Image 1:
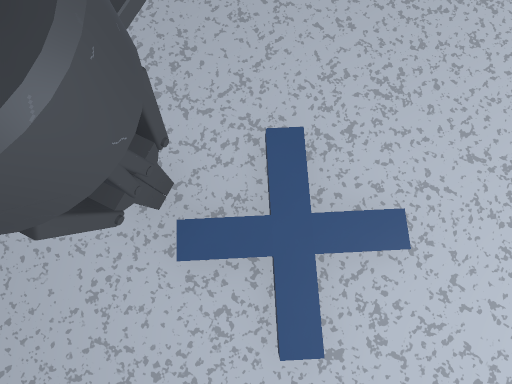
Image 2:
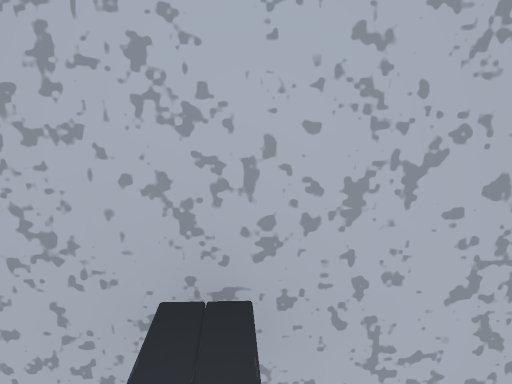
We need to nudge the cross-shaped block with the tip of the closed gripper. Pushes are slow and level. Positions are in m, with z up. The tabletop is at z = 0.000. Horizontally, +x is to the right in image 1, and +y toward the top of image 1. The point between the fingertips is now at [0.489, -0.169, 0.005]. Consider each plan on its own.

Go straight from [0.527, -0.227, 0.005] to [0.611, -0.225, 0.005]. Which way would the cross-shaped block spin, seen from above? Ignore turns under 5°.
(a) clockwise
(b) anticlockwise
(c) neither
b

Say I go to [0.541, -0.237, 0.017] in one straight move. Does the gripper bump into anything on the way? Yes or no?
Yes

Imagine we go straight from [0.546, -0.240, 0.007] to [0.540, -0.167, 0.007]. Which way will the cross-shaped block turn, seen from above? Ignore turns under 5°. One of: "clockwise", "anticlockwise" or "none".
clockwise
